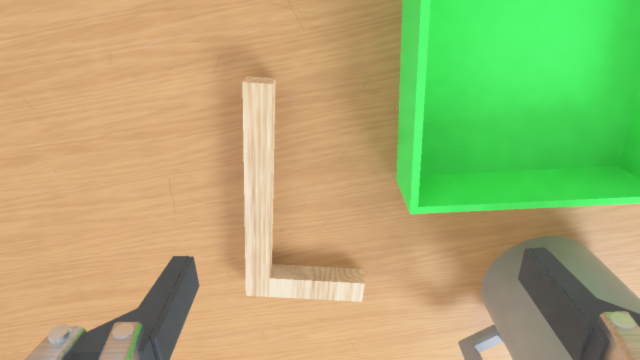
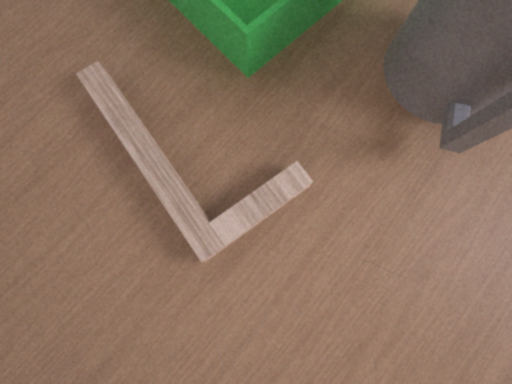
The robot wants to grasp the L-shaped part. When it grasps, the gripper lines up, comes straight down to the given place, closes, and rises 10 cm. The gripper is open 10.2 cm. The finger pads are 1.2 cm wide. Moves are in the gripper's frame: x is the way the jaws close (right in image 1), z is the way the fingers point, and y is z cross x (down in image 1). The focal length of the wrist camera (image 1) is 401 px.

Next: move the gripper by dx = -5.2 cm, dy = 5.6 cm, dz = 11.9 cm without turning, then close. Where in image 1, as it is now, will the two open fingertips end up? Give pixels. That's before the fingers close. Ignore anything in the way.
(181, 224) and (339, 220)

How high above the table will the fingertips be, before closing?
0.3 cm

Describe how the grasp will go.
It's held firmly, and lifts cleanly.

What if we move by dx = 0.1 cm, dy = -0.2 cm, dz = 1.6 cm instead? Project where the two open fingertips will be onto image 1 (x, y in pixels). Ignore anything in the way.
(212, 237) and (504, 230)

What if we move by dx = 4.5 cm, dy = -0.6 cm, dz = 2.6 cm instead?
(335, 211) and (615, 204)

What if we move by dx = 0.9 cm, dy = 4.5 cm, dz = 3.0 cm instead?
(253, 311) and (490, 306)

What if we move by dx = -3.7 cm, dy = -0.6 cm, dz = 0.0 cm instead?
(74, 258) and (402, 251)

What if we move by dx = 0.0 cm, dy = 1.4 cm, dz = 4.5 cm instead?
(231, 230) and (467, 225)

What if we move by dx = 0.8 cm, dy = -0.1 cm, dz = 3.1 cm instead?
(238, 217) and (504, 210)

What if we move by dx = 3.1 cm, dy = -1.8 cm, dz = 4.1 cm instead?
(297, 163) and (561, 157)
